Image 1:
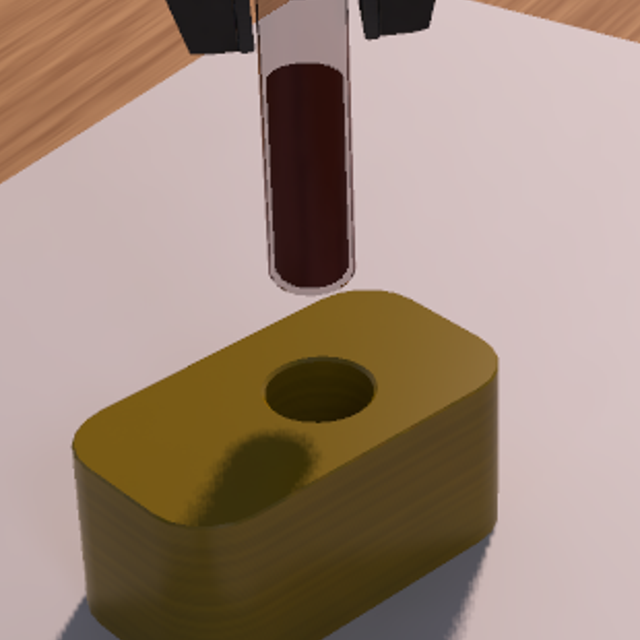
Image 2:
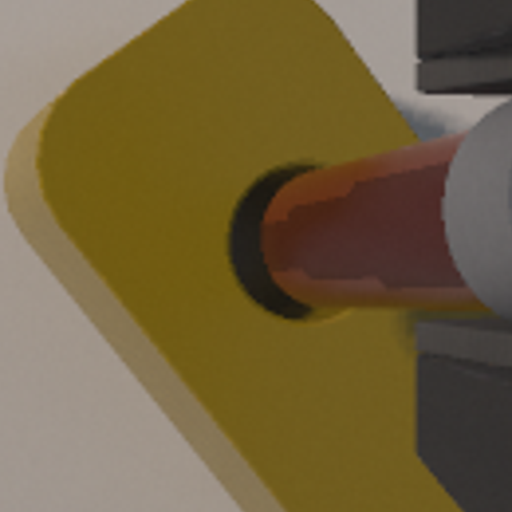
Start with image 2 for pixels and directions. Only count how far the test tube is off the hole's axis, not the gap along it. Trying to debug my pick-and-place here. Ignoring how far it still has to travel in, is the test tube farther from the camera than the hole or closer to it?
Closer
